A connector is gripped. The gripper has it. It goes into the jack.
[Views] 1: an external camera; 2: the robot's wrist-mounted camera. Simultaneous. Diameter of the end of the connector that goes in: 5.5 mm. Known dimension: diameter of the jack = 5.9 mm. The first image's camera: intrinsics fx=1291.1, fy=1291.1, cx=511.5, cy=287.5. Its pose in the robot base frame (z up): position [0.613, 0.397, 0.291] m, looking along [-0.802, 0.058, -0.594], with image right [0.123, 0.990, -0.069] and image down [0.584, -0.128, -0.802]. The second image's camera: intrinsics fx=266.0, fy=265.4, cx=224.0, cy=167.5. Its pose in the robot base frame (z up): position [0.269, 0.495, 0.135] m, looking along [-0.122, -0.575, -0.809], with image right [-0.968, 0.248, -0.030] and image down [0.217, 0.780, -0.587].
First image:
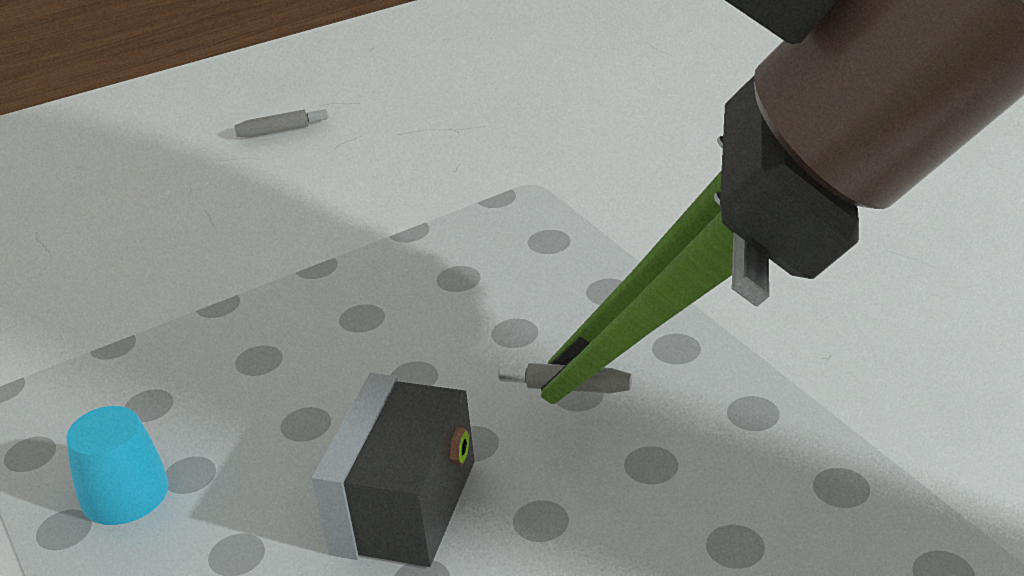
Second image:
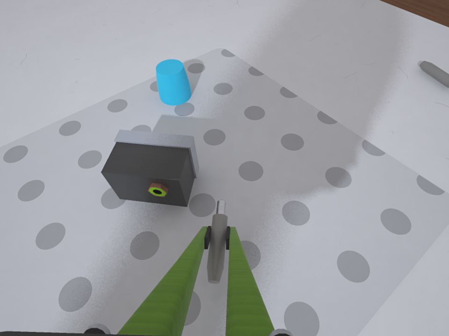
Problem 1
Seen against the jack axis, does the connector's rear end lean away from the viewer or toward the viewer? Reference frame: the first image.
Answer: Away
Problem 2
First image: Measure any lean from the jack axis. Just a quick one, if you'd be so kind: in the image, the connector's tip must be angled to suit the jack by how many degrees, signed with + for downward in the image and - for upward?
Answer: -4°
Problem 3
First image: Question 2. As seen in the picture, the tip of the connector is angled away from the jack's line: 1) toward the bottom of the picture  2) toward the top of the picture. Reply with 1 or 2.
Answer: 1
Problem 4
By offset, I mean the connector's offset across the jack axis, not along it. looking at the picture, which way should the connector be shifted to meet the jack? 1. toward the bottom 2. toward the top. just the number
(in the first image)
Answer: 1
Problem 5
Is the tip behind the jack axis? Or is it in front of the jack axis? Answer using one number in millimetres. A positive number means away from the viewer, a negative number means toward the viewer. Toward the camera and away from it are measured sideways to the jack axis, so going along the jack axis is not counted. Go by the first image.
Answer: 31.3
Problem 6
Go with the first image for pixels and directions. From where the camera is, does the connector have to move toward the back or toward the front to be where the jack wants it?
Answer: front
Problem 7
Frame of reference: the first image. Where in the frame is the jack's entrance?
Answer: [463, 447]
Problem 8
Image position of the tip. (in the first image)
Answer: [499, 373]
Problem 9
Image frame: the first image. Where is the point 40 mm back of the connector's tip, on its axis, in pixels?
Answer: [608, 380]
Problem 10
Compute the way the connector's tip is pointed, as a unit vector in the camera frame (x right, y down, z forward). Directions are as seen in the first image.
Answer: [-0.97, -0.05, 0.22]
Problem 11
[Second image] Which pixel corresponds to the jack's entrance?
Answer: [157, 191]
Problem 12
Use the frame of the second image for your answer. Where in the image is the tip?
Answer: [221, 201]
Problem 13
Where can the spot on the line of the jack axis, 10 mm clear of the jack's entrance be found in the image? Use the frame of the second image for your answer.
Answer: [152, 205]
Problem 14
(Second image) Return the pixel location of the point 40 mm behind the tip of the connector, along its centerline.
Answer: [215, 266]
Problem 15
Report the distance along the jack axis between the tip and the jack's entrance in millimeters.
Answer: 0.3 mm
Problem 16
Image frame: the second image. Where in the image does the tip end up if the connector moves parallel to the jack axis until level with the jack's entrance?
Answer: [221, 200]
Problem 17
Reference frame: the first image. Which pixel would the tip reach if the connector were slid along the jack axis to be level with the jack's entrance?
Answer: [498, 373]
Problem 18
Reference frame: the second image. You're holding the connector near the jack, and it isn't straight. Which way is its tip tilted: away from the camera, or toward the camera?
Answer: away
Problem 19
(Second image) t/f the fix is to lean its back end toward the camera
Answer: false
